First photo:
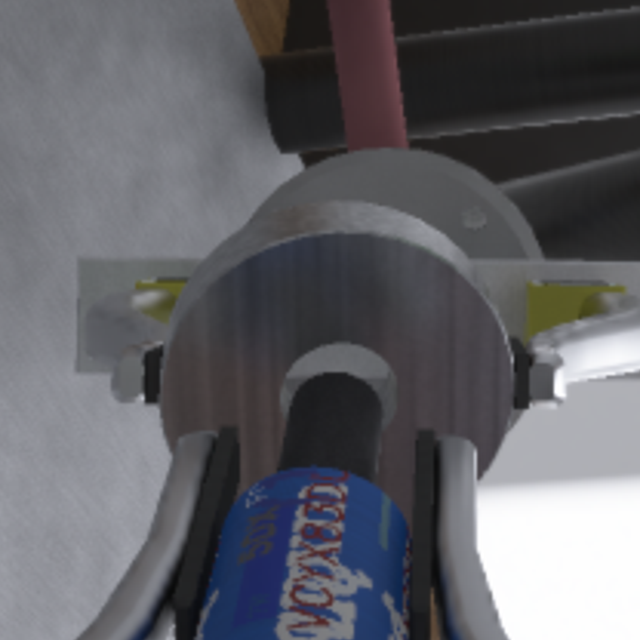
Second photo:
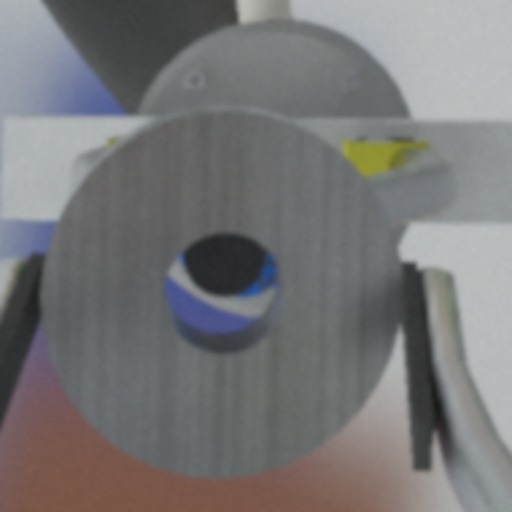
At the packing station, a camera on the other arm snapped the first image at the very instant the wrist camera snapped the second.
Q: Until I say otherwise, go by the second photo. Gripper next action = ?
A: Swing the held spacer's back end 8° to the left and 3° toward the top of the picture, pivoting on its leading end. Shift the held spacer 2 mm toward the top of the picture. Then slide it straight on.
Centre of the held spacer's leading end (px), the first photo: [339, 397]
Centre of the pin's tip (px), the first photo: [336, 412]
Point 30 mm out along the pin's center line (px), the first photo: [354, 285]
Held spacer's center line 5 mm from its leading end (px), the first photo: [336, 376]
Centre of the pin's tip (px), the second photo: [224, 255]
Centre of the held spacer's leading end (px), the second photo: [220, 276]
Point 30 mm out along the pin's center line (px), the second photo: [199, 296]
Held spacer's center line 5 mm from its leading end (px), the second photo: [222, 285]
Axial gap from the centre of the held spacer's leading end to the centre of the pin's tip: 6 mm
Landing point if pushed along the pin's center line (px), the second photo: [224, 269]
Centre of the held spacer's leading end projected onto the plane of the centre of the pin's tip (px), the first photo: [335, 425]
